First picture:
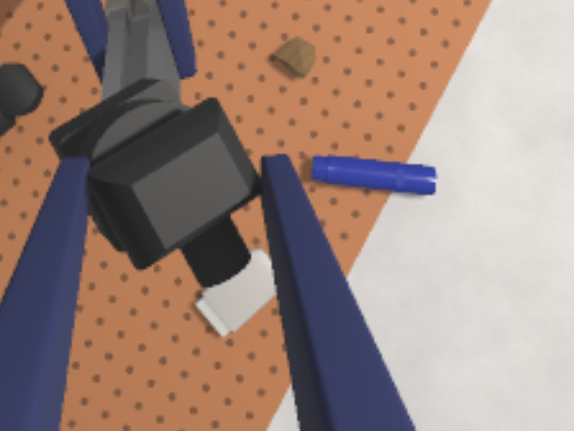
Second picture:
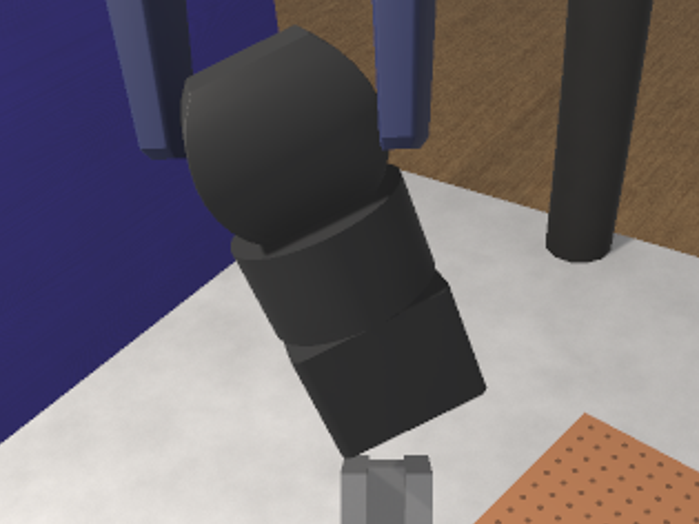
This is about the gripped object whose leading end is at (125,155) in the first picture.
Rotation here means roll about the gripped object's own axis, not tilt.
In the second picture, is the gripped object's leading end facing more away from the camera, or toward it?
Away
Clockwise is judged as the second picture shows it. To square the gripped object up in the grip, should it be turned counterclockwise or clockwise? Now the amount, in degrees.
28° clockwise
